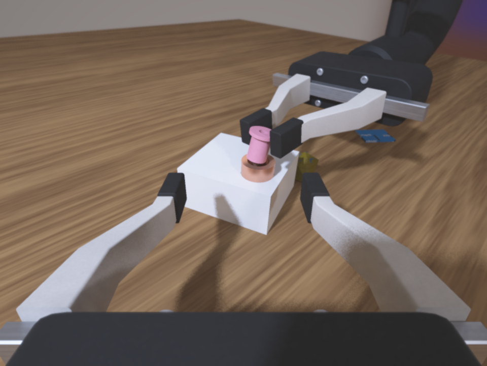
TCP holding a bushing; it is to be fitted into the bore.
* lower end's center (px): (256, 158)
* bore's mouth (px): (258, 160)
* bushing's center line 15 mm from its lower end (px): (262, 135)
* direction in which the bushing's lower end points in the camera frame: [-0.22, 0.83, 0.52]
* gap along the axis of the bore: 2.3 mm
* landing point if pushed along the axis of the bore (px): (256, 161)
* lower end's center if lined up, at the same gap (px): (258, 157)
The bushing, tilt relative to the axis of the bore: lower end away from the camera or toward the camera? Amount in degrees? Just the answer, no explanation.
toward, 4 degrees
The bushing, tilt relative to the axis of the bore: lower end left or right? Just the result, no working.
left
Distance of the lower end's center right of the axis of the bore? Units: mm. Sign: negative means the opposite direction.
-1.4
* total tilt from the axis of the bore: 11 degrees
